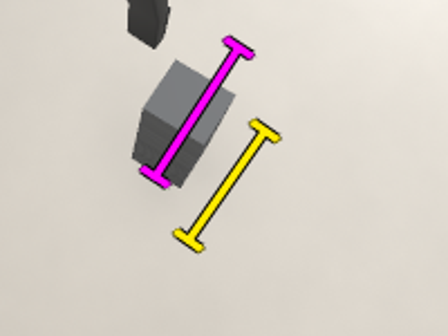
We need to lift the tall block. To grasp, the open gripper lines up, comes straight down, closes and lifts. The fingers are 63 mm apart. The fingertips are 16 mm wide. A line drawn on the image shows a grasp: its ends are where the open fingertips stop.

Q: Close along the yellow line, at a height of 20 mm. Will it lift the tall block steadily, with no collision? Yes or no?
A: No
